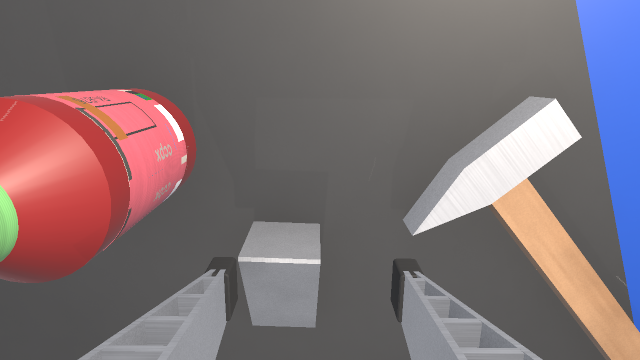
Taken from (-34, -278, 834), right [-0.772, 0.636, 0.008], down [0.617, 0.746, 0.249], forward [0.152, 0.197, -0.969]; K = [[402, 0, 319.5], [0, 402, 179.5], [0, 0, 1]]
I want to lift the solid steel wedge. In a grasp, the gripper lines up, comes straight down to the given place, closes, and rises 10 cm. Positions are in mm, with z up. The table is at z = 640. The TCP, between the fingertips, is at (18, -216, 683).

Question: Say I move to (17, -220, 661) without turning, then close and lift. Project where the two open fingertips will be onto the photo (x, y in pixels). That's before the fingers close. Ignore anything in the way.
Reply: (242, 247) and (380, 249)

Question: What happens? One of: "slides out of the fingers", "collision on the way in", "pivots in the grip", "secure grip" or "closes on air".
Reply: secure grip
